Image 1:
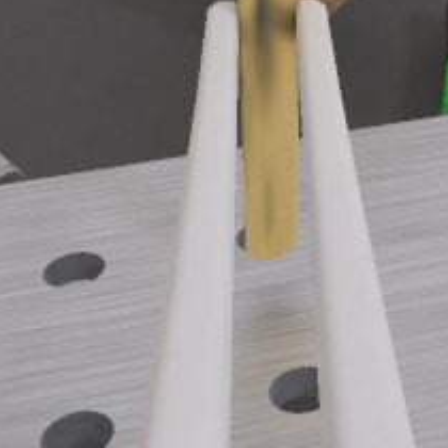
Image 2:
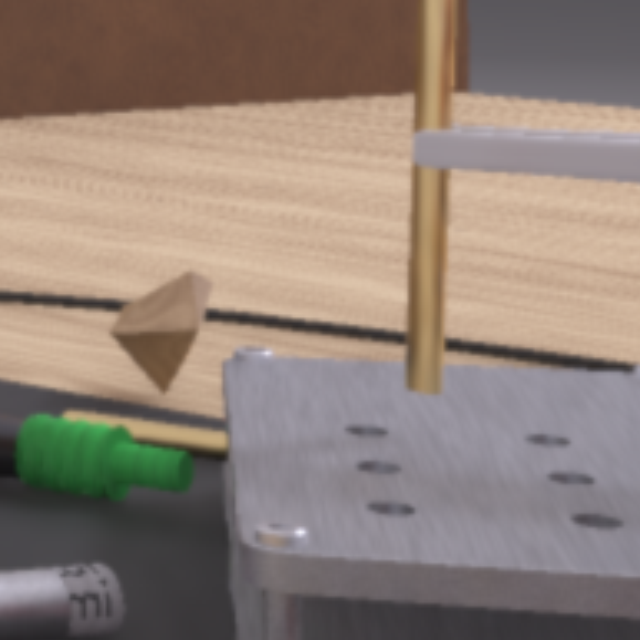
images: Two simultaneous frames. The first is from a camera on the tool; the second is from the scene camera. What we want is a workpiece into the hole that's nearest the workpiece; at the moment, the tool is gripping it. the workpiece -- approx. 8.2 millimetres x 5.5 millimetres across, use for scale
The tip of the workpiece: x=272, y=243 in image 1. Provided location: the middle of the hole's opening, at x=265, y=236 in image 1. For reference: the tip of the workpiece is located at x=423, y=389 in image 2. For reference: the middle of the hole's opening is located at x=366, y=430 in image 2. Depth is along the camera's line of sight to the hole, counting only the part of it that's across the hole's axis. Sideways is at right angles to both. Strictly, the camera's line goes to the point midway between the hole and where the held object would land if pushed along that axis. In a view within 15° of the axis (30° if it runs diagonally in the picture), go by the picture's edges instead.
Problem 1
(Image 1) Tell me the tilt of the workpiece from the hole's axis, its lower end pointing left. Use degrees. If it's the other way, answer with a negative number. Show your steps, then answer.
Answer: Lower end at x=272, y=243
30 mm back along its center line: x=269, y=81
If it were straight, that would be at x=268, y=75
The difference has a component of 1.2 px right
At about 7.43 px/mm, that's 1.2 / 7.43 = 0.2 mm
Its rear end leans asin(0.2 / 30) = 0° that way
Final answer: 0
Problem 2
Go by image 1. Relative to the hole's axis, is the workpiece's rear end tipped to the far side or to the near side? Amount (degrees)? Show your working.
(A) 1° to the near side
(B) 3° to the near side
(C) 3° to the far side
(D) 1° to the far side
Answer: If it were straight, the workpiece would be seen about 44° from end-on
It's seen about 41° from end-on
Its rear end leans 44 - 41 = 3° to the near side, so its lower end points to the far side
Final answer: B
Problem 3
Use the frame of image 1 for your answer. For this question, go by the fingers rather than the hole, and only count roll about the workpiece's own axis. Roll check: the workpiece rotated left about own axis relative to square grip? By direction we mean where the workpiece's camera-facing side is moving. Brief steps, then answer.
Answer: Across its lower end, its midline runs from x=246, y=253 to x=297, y=234
Square in the fingers, that would run from x=244, y=244 to x=299, y=242
So it's rolled about 22° right
Final answer: no
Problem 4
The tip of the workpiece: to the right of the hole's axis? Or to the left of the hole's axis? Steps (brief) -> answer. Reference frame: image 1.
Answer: Lower end at x=272, y=243, hole at x=265, y=236
Gap along the axis ≈ 7.3 mm
Pushed straight in, it lands at x=273, y=280
Its miss has a component of 6.5 px right
Scale that way ≈ 6.53 px/mm
Offset = 6.5 / 6.53 = 1.0 mm
Final answer: right
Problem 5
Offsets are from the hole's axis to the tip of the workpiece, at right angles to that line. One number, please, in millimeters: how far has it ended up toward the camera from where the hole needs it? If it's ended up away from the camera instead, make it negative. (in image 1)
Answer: +8.5 mm
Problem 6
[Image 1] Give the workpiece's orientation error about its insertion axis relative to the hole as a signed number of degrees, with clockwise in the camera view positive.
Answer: -12°
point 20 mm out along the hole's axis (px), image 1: x=262, y=134
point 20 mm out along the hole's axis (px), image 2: x=364, y=308
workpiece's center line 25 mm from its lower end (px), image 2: x=428, y=235
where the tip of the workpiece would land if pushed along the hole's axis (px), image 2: x=423, y=434
